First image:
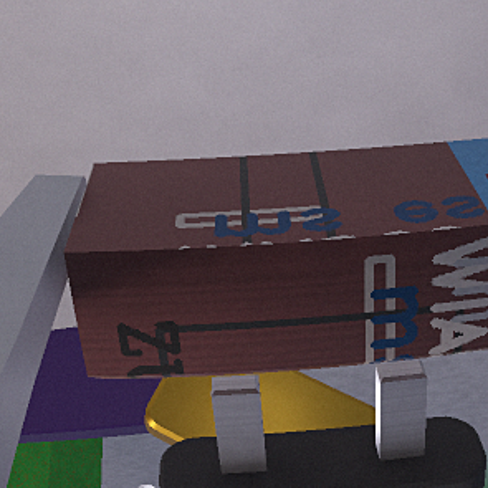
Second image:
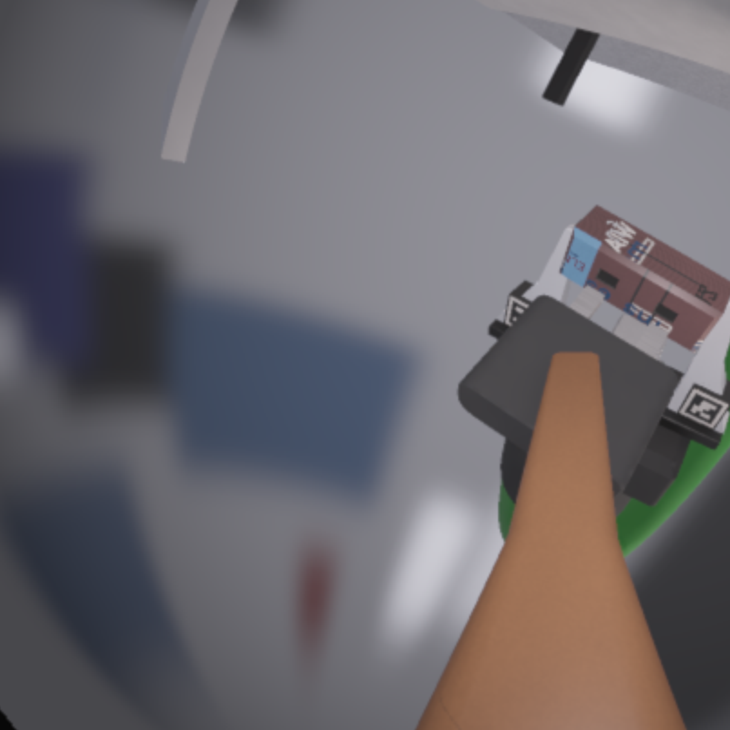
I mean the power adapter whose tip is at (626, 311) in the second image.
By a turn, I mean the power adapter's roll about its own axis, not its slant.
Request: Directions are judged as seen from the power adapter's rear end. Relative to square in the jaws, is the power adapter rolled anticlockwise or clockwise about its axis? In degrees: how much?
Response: 18 degrees clockwise
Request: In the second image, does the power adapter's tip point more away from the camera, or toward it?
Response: away
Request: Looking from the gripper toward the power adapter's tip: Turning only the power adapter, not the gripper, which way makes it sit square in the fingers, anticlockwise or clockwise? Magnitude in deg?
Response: 18 degrees anticlockwise
